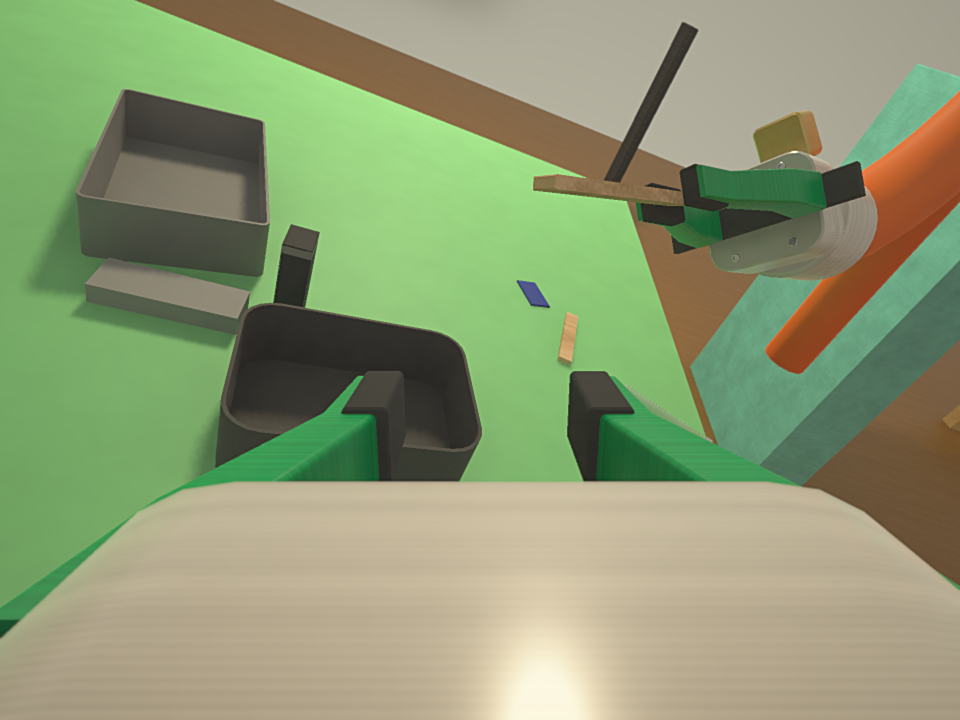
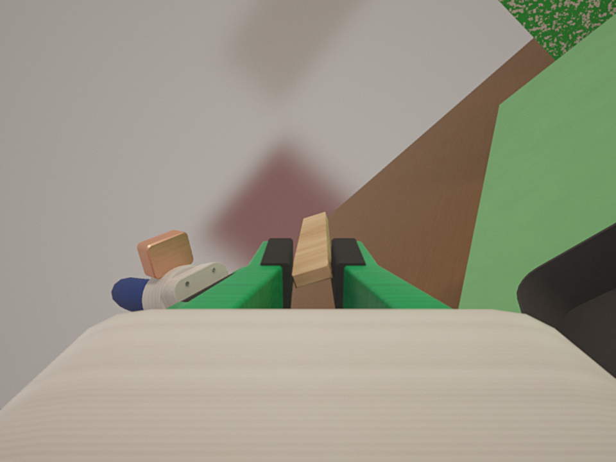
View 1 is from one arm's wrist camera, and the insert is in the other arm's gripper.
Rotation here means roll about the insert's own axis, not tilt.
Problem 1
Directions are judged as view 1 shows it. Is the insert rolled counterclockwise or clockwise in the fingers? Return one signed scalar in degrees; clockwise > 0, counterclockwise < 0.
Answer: 18
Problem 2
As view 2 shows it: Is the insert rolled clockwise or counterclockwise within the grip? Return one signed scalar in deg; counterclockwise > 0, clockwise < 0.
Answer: 18
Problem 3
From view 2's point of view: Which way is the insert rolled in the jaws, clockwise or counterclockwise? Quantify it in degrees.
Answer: counterclockwise, 18°
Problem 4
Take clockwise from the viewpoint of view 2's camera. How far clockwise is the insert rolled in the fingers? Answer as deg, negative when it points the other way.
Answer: -18
